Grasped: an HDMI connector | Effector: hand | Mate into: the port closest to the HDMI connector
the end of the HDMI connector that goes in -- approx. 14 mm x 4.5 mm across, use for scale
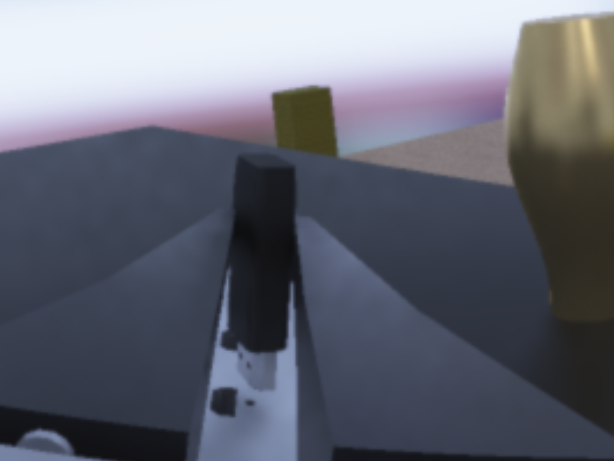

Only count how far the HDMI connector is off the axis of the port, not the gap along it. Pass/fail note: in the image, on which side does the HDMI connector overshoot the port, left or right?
Right
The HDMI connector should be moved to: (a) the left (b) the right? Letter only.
a
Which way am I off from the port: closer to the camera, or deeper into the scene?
Deeper into the scene.
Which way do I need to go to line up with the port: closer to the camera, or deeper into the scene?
Closer to the camera.
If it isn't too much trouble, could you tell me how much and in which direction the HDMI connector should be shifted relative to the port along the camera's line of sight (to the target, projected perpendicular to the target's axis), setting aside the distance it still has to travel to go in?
4.7 mm toward the camera
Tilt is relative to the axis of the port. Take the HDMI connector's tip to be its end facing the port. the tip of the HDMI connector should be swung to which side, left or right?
left
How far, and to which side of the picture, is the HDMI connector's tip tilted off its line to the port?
3° to the right
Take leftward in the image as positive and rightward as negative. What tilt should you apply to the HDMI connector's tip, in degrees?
3°
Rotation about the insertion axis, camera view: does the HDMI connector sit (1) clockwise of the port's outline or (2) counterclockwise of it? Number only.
2
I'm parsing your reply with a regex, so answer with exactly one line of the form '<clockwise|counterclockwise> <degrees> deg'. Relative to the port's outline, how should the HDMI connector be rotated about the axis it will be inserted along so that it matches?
clockwise 19 deg
